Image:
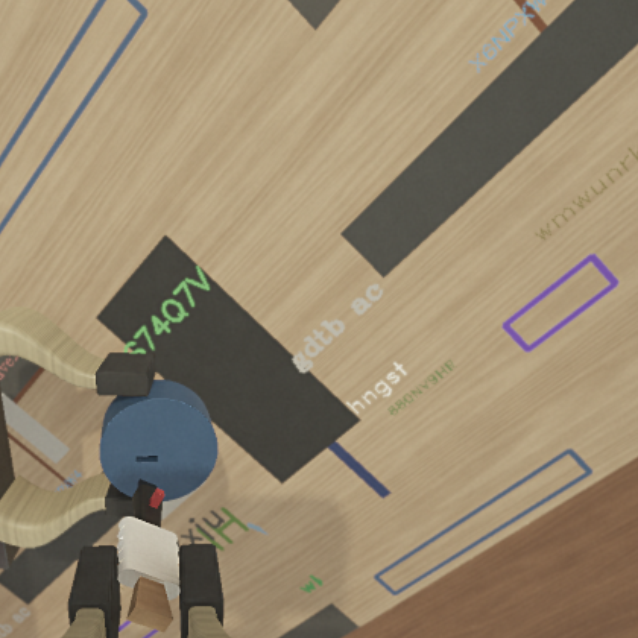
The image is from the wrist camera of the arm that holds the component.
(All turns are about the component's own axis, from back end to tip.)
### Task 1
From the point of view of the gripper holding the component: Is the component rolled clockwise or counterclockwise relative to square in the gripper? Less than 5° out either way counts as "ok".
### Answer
Clockwise
